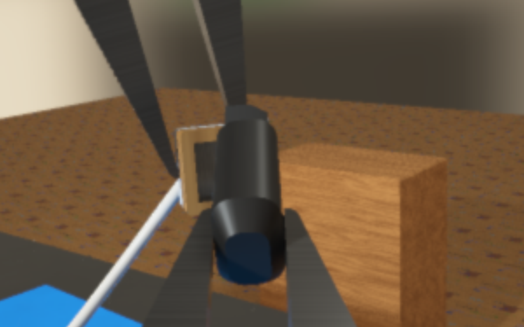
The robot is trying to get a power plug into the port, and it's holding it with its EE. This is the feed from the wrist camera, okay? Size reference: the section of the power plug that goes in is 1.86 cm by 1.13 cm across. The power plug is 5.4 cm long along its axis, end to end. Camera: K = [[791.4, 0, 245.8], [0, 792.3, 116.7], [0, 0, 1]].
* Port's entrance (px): (214, 171)
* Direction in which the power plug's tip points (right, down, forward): [0.00, -0.48, 0.88]
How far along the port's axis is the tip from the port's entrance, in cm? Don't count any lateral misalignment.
Unclear when looking along the axis: about 2.70 to 5.40 cm. A side view would help.
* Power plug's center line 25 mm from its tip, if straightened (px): (268, 139)
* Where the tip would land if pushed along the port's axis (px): (226, 127)
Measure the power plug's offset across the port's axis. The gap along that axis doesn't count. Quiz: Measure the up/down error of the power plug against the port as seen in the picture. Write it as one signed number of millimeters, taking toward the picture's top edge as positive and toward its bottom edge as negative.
+13.8 mm
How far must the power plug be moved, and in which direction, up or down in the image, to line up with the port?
13.8 mm down
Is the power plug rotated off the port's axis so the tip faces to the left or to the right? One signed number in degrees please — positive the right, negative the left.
10
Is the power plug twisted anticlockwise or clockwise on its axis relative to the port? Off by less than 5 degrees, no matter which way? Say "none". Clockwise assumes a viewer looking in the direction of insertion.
none
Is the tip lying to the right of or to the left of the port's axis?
Right
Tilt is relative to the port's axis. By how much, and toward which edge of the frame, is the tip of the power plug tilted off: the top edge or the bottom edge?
27° toward the top edge
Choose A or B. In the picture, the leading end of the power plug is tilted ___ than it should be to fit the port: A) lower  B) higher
B
